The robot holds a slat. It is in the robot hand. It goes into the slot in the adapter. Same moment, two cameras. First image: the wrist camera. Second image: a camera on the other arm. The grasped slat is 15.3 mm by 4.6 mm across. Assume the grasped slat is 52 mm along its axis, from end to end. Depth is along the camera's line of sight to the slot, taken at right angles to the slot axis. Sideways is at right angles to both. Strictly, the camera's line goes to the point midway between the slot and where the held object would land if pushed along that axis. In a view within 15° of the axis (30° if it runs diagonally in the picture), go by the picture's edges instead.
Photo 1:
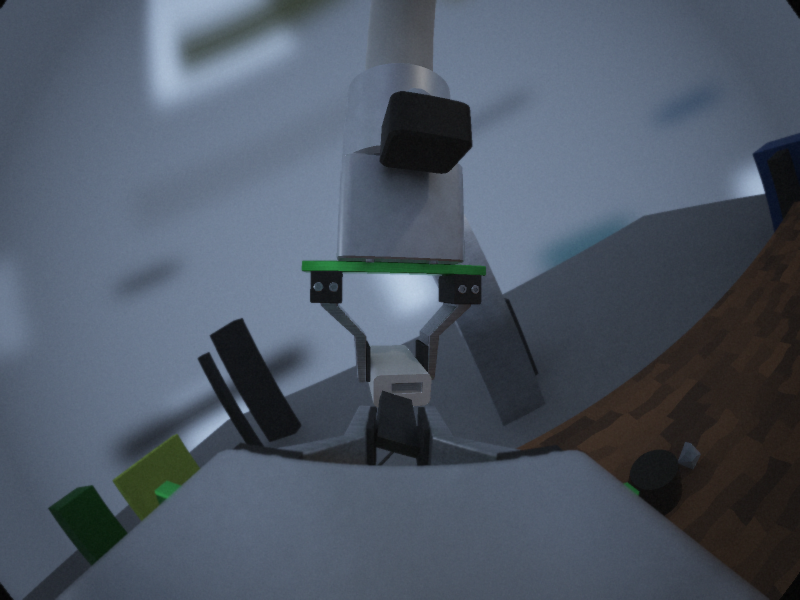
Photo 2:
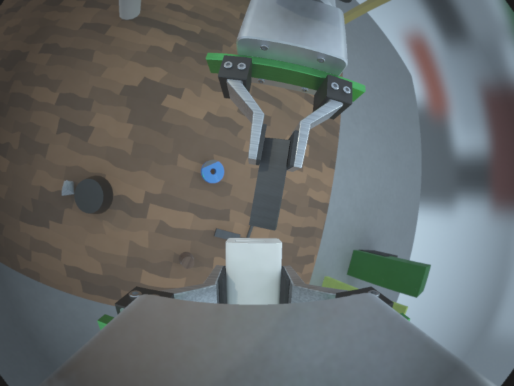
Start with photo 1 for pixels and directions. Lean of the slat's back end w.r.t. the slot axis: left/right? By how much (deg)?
6° left
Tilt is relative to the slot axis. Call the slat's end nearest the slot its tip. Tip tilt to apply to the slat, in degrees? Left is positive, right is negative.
+6°
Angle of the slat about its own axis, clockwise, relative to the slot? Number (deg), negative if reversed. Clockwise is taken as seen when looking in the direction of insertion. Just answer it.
18
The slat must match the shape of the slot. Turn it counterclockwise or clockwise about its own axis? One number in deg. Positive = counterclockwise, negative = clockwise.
18
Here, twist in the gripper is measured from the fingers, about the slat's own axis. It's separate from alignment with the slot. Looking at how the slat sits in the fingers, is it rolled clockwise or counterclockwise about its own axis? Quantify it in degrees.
18° clockwise
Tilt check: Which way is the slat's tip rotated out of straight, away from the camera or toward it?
The tip is rotated 9° away from the camera.
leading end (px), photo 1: (395, 399)
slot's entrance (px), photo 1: (407, 388)
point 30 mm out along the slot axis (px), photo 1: (421, 414)
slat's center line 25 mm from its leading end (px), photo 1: (396, 418)
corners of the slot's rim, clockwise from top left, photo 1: (391, 383), (422, 382), (422, 392), (391, 393)
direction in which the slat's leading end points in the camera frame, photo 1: [-0.01, 0.01, 1.00]
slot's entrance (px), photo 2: (249, 241)
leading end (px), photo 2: (262, 227)
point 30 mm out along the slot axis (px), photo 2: (250, 187)
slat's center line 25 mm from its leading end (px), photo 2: (270, 184)
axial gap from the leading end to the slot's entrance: 7.5 mm
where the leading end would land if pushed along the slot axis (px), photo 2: (262, 240)
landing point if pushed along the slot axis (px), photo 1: (393, 393)
